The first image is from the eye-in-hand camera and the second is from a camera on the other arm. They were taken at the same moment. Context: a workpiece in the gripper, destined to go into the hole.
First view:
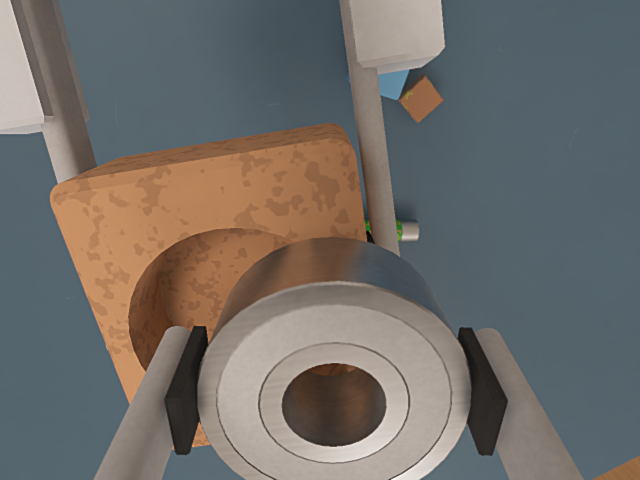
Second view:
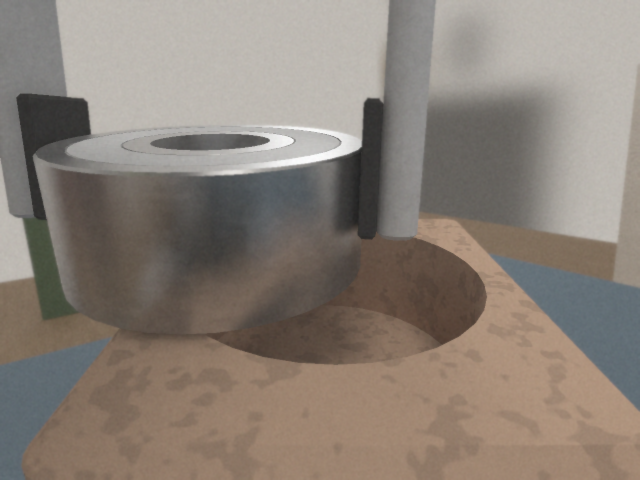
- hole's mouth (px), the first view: [242, 334]
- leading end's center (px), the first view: [330, 341]
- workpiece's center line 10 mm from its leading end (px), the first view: [332, 378]
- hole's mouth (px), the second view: [329, 272]
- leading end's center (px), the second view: [221, 257]
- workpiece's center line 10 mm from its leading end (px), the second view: [215, 188]
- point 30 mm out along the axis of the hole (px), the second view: [333, 27]
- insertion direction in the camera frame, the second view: [0.00, 0.94, 0.35]
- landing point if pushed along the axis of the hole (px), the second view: [221, 263]
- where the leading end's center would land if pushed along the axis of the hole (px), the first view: [330, 338]

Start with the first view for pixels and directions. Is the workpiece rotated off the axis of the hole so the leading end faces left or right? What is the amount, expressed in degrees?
0°

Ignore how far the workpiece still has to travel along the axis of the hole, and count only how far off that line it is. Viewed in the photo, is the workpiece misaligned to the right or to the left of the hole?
Right

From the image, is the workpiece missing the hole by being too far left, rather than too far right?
No
